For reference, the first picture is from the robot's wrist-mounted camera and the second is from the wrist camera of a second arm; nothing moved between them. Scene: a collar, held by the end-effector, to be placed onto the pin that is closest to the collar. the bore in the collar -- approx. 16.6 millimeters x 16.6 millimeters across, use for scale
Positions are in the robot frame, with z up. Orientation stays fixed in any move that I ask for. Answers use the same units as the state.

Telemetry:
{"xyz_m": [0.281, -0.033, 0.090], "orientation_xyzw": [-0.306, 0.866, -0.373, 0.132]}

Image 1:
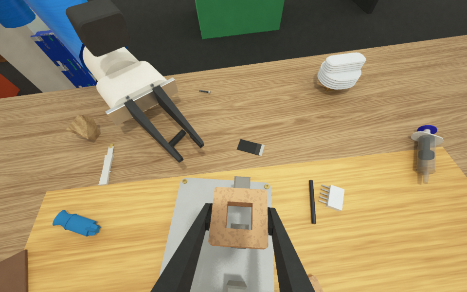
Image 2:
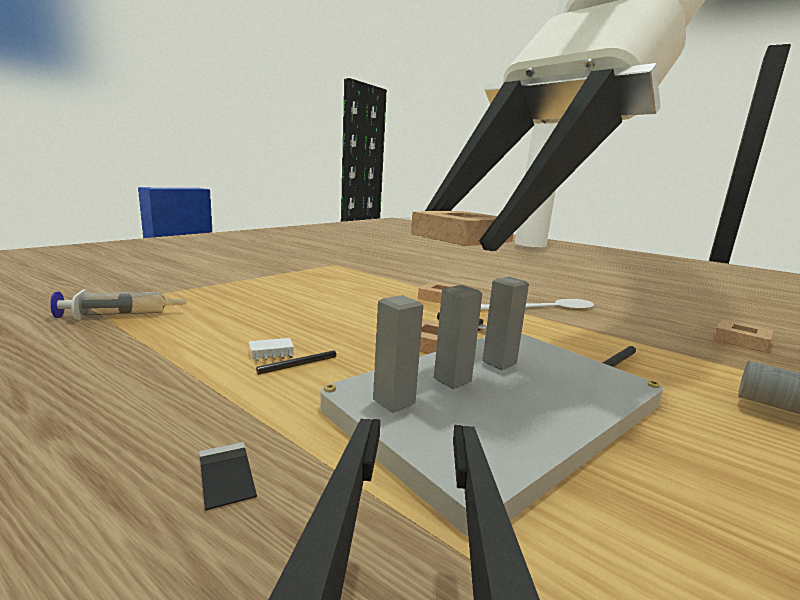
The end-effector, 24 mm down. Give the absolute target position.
[0.281, -0.033, 0.066]
